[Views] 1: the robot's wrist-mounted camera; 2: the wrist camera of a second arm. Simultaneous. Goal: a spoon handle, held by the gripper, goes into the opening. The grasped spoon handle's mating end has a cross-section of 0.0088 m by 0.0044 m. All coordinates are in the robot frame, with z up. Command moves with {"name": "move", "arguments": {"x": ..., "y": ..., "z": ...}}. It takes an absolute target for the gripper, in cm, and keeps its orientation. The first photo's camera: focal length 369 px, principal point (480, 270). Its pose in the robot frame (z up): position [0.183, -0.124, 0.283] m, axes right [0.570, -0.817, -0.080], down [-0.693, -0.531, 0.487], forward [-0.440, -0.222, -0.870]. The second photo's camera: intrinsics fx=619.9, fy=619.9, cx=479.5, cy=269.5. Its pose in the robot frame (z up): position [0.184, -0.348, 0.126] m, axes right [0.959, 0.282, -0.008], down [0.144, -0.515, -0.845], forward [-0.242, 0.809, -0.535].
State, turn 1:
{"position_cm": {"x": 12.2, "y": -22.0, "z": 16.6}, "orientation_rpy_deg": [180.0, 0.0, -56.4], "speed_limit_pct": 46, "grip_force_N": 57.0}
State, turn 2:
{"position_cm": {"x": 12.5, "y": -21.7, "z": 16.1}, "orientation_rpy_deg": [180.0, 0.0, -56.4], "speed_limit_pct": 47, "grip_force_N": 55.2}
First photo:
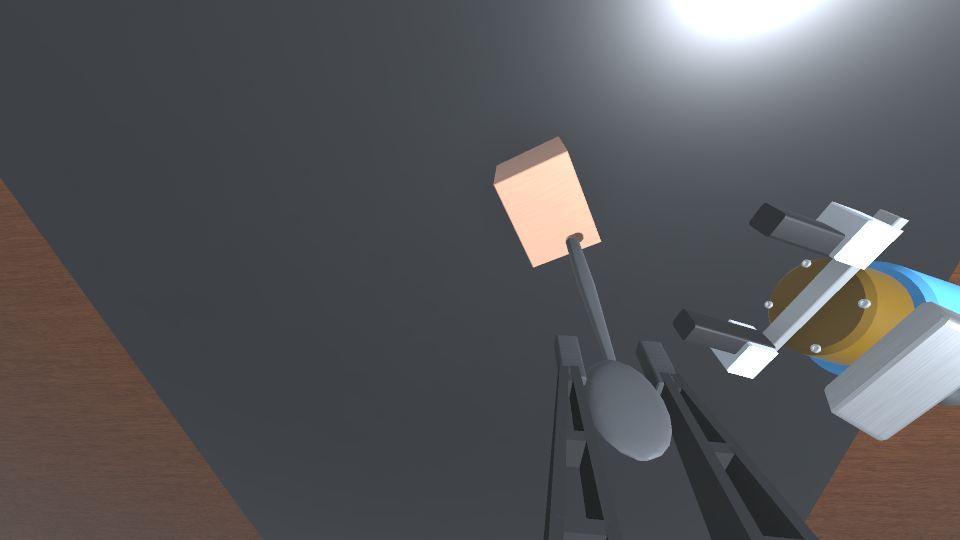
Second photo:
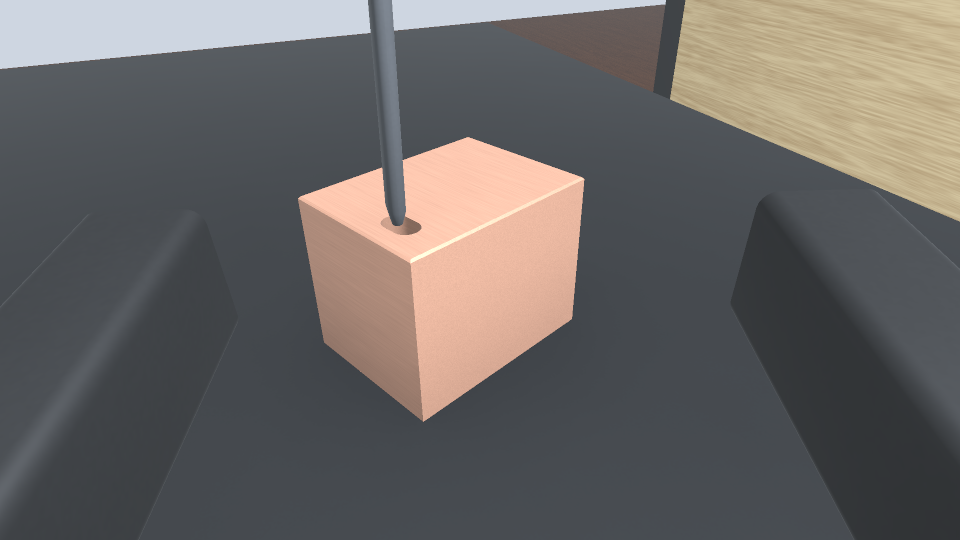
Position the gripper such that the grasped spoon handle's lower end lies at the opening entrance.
{"name": "move", "arguments": {"x": 12.7, "y": -21.8, "z": 16.1}}
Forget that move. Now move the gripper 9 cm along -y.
{"name": "move", "arguments": {"x": 12.5, "y": -30.7, "z": 16.1}}
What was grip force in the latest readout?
55.2 N
